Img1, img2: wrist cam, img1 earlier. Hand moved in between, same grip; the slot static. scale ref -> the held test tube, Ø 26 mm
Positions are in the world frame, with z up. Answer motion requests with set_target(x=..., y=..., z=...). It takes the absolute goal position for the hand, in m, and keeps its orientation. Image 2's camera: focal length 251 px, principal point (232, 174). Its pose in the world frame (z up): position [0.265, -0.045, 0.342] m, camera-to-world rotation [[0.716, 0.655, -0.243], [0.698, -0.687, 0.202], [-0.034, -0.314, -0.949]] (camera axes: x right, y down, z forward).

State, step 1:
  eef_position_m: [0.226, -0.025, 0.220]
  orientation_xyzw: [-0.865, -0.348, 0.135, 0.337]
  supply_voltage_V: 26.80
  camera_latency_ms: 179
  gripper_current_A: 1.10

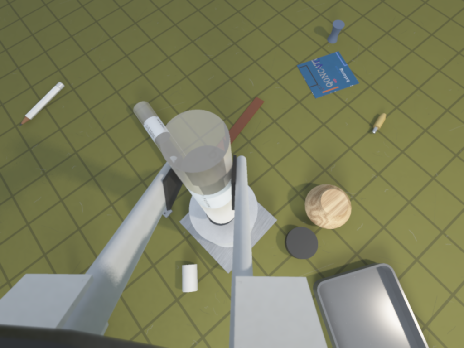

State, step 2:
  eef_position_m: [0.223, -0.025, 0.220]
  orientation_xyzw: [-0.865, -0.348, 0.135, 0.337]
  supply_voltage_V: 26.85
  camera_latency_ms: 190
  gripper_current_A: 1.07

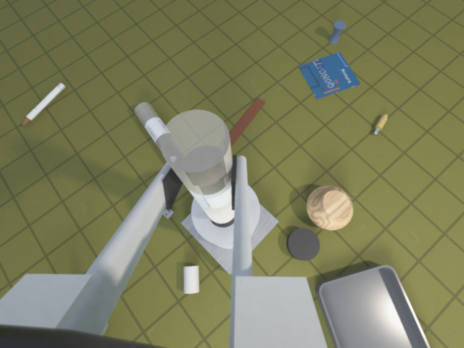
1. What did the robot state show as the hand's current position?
[0.223, -0.025, 0.220]
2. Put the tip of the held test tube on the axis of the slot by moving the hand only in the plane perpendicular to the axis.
set_target(x=0.223, y=-0.025, z=0.220)
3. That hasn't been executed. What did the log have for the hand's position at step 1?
[0.226, -0.025, 0.220]
